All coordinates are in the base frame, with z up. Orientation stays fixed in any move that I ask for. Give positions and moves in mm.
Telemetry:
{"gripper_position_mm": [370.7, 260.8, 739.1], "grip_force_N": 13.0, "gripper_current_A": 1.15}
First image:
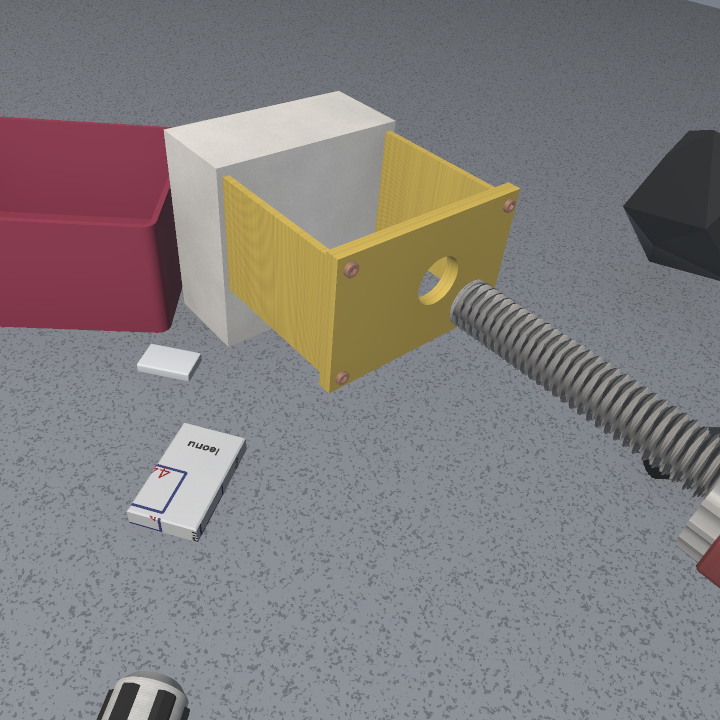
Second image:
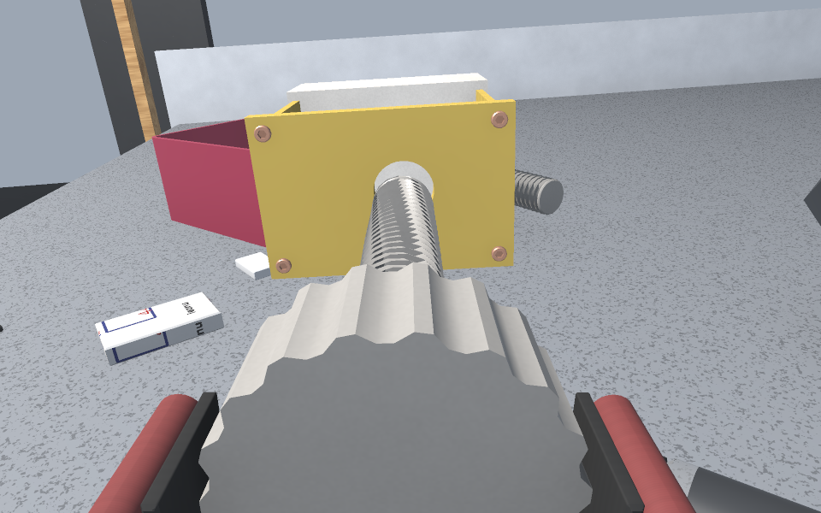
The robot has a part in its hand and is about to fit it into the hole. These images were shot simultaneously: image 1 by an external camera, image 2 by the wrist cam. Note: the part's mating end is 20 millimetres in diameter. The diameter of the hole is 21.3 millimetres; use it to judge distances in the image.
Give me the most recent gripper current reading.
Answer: 1.15 A
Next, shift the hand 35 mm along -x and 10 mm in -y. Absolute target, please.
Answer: [335.7, 250.8, 739.1]
